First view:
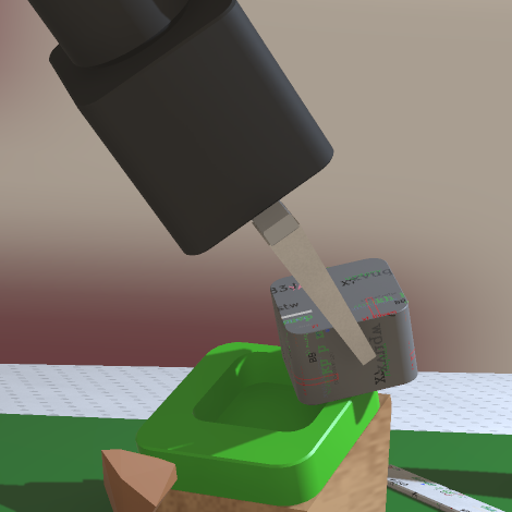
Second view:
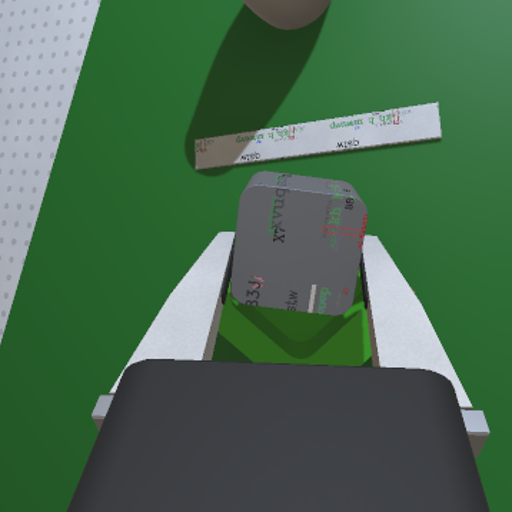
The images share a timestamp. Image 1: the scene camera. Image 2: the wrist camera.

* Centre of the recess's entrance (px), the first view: (272,390)
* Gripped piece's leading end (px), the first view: (348,364)
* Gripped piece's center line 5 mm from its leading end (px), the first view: (347,352)
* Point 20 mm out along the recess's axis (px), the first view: (263,342)
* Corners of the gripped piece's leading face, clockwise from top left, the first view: (279,349), (393,322), (422,380), (301,409)
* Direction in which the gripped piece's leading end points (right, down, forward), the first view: [0.14, 0.88, 0.45]
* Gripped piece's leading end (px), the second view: (297,228)
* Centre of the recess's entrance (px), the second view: (299,295)
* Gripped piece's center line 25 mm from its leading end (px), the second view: (297,248)
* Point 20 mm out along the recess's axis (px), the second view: (300,318)
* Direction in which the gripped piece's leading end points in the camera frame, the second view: [0.01, -0.20, 0.98]
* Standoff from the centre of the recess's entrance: 0.1 mm
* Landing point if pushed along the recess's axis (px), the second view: (297,228)
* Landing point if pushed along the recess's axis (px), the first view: (348,364)

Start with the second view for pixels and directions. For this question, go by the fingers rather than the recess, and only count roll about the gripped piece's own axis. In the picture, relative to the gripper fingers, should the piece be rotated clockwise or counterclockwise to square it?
It should be rotated counterclockwise.

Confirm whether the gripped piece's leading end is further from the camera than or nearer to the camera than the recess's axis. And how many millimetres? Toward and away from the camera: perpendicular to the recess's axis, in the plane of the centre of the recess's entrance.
Nearer, 29.9 mm
